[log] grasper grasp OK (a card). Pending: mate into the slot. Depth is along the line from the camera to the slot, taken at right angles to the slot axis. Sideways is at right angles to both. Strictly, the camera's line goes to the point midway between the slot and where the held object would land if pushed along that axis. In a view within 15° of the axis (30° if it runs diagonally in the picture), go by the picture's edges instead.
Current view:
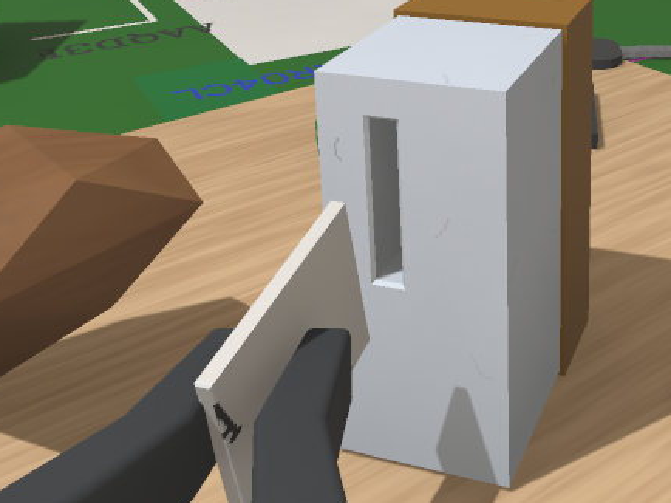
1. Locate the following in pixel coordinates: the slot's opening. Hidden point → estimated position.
[384, 204]
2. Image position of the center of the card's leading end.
[351, 271]
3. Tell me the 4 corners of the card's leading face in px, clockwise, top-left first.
[331, 199], [345, 201], [370, 339], [357, 336]
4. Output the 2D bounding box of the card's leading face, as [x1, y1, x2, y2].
[331, 199, 370, 339]
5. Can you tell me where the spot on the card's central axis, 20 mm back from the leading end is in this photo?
[278, 383]
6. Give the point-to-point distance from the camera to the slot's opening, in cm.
14.9 cm
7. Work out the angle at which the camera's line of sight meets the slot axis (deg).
37
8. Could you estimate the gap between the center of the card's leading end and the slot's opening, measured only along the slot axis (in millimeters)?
11
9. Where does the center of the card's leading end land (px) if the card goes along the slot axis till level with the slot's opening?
[386, 232]
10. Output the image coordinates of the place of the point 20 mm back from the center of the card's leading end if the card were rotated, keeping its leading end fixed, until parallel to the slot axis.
[274, 357]
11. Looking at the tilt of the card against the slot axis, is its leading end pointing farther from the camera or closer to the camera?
closer
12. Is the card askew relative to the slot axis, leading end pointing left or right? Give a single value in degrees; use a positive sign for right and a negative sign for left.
-7
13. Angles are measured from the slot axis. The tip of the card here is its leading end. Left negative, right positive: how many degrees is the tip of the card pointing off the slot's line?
-7°
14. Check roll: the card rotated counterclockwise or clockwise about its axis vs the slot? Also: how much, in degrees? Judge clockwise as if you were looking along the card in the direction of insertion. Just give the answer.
1 degree counterclockwise
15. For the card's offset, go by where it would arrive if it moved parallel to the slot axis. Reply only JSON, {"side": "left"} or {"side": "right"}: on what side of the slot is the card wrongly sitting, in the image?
{"side": "right"}
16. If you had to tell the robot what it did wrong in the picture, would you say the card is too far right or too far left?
I'd say it's too far right.
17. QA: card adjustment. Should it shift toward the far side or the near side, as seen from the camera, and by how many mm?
Near side, 3 mm
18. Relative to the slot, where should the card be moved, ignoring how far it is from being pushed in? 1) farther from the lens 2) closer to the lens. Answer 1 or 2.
2
